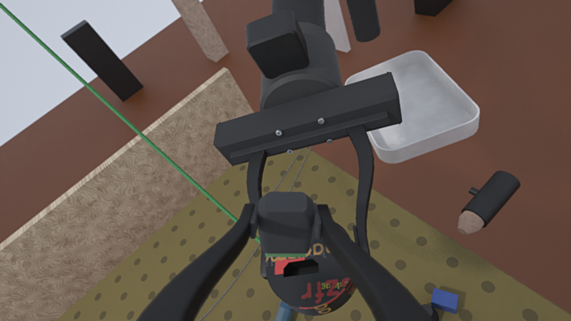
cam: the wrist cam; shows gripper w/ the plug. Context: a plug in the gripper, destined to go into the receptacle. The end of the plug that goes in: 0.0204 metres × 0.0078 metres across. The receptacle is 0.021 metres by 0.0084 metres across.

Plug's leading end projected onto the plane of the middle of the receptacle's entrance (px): [300, 267]
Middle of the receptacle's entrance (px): [300, 267]
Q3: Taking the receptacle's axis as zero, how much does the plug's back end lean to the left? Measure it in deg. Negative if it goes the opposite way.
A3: -21
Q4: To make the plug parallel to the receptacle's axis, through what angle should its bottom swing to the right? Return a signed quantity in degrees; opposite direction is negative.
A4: 21
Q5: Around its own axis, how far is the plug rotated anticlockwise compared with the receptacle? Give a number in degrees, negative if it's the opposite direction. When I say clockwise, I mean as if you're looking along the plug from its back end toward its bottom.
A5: 0
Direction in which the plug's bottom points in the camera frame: [0.00, 0.65, 0.76]
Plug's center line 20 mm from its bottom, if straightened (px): [270, 232]
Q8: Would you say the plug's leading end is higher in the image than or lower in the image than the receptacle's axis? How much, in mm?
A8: 0 mm
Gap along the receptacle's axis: 23 mm
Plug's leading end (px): [285, 250]
